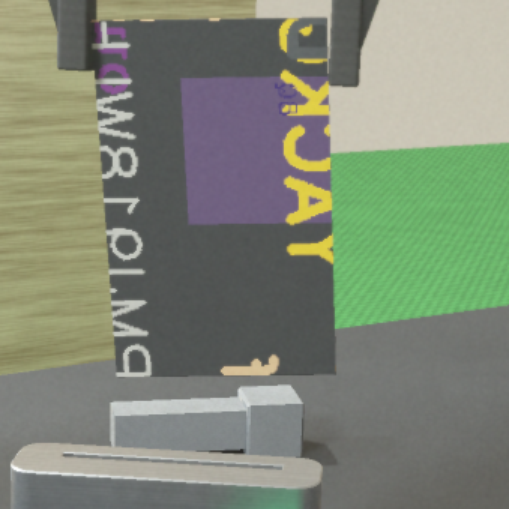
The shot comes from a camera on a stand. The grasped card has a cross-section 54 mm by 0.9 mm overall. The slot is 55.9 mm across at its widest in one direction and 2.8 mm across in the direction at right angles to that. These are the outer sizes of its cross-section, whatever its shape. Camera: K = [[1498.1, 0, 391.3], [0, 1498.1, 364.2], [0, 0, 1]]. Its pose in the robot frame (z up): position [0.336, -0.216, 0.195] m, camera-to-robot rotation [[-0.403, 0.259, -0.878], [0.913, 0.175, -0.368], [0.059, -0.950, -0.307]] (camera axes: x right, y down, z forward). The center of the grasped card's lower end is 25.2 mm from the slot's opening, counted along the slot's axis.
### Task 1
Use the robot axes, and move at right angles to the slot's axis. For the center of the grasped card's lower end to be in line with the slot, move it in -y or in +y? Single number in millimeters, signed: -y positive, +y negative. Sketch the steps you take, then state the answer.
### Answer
Move right ≈ -12.9 mm, along [-0.51, 0.86, 0.00]
Move away from the camera ≈ 6.2 mm, along [-0.86, -0.51, 0.00]
y: -12.9 × 0.86 + 6.2 × -0.51 = -14.3 mm
Answer: 14.3

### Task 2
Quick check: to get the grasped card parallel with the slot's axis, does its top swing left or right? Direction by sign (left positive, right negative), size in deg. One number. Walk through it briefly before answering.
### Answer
Lower end at (226, 375)
50 mm back along its center line: (216, 174)
If it were straight, that would be at (231, 175)
The difference has a component of 15.3 px left
At about 4.26 px/mm, that's 15.3 / 4.26 = 3.6 mm
Its top leans asin(3.6 / 50) = 4° that way, so its lower end points right
Answer: -4

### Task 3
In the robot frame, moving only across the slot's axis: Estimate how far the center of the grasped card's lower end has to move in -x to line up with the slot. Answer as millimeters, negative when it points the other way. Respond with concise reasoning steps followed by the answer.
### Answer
Move right ≈ -12.9 mm, along [-0.51, 0.86, 0.00]
Move away from the camera ≈ 6.2 mm, along [-0.86, -0.51, 0.00]
x: -12.9 × -0.51 + 6.2 × -0.86 = 1.2 mm
Answer: -1.2

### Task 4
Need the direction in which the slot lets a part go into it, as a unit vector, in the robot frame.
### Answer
[0.00, 0.00, -1.00]

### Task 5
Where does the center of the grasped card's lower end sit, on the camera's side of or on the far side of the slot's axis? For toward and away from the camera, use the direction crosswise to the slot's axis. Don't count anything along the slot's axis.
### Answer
camera's side

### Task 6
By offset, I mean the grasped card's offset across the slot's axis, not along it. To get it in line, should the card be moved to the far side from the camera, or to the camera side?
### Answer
To the far side from the camera, 6.2 mm.

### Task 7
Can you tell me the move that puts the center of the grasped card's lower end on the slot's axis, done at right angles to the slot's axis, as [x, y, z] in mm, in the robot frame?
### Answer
[1.2, -14.3, 0.0]

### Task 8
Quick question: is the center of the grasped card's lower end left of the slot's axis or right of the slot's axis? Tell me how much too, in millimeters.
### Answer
12.9 mm right

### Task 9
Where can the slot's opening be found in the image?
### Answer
(172, 460)

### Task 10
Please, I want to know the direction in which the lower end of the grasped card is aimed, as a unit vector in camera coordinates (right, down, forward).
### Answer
[0.01, 0.95, 0.31]

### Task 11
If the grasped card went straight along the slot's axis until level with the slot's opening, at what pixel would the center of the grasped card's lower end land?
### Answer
(224, 470)
